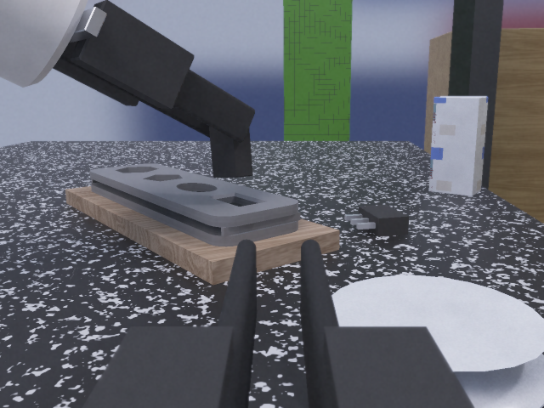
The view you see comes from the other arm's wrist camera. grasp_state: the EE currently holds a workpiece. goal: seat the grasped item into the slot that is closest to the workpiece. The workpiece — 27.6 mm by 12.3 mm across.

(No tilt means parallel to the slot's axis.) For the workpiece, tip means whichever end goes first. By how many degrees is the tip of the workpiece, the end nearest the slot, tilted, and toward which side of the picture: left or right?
3° to the right

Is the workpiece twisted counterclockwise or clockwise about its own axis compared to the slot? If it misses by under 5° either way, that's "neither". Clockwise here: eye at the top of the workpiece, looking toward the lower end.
neither

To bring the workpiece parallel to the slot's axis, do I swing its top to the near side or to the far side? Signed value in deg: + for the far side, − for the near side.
-8

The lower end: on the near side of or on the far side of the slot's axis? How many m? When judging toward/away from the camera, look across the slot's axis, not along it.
Unclear from this view: probably between 0.0120 m to the near side and 0.0010 m to the far side. I'd look again from closer, or from another side.

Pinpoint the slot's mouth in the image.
[237, 199]

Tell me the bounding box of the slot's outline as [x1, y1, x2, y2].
[211, 193, 263, 205]

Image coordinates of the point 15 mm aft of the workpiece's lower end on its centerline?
[230, 153]

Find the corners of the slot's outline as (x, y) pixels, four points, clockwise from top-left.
[211, 196], [234, 193], [263, 201], [240, 205]

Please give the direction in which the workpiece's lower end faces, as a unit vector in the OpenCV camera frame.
[0.07, 0.99, 0.09]

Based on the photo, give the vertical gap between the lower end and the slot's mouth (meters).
0.0154

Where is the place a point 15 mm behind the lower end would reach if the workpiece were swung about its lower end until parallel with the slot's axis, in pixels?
[232, 153]

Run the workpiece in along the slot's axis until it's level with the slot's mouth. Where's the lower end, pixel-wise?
[233, 200]
